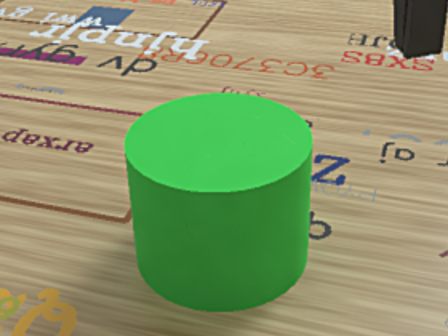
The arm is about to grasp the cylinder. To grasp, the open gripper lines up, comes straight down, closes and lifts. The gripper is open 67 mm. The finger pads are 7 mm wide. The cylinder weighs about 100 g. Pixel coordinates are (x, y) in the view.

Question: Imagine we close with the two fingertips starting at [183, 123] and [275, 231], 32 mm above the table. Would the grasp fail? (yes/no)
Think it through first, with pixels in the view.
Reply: Way in: clear.
The fingers overlap it by 13 mm from their tips.
Width at the pads: 57 mm
Once gripped, the pads press on it head-on.
Weight: about 100 g
Center of mass: [220, 196], 1 mm horizontally from the middle of where it's gripped
The pads can hold that.
Answer: no
